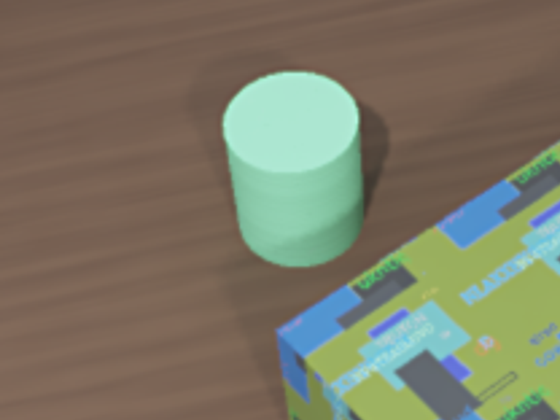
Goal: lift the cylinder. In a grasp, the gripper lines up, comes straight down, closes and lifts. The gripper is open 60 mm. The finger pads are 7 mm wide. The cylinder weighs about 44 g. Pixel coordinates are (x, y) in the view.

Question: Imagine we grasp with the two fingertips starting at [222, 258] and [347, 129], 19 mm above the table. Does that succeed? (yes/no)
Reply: yes
